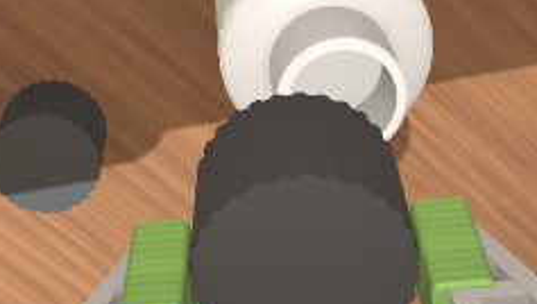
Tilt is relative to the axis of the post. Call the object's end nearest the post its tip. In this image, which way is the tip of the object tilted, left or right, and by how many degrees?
Right, 3.4 degrees
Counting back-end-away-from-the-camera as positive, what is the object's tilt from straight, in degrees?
1.6 degrees
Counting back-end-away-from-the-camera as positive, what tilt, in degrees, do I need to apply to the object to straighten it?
-1.6 degrees
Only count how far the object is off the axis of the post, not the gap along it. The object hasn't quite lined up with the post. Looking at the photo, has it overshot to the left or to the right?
It has overshot to the left.
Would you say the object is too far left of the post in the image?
Yes
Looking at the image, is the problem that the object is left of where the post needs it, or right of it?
It's left of it.
